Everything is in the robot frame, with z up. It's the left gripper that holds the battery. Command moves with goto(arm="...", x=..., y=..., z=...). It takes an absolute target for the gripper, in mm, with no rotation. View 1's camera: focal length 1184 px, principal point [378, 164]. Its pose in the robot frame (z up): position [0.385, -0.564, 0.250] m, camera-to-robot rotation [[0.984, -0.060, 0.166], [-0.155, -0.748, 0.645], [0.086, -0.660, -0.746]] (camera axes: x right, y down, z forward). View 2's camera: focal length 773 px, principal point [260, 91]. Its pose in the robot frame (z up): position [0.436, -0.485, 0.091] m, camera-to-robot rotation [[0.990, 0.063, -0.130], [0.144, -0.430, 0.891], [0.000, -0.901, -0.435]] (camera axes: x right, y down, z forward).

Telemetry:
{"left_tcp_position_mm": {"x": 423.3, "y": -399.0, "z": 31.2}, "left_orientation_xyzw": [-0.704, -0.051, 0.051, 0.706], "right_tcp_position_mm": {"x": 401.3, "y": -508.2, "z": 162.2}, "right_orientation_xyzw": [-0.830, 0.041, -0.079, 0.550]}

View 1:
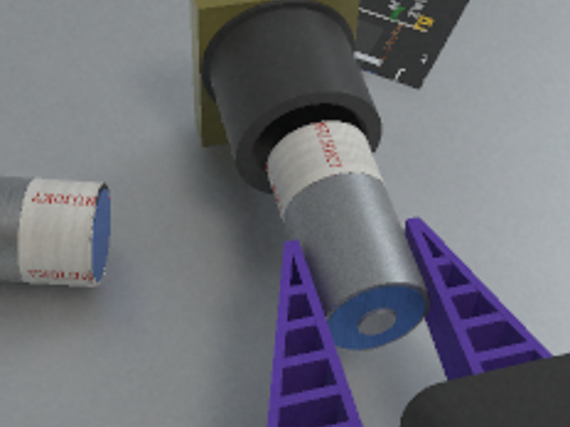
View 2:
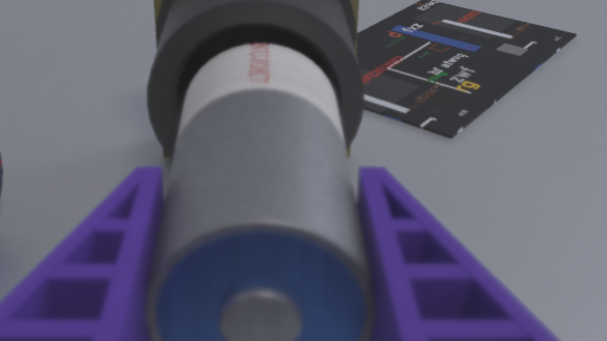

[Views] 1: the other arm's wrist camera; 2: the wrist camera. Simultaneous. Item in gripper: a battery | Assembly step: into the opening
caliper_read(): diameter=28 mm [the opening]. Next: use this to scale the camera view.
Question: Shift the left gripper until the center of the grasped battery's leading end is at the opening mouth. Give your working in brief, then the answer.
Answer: Now at {"x": 423.3, "y": -399.0, "z": 31.2}
Move by {"x": -1.4, "y": 3.7, "z": 0.0}
x: 423.3 - 1.4 = 421.9
y: -399.0 + 3.7 = -395.3
z: 31.2 + 0.0 = 31.2
Answer: goto(arm="left", x=421.9, y=-395.3, z=31.2)
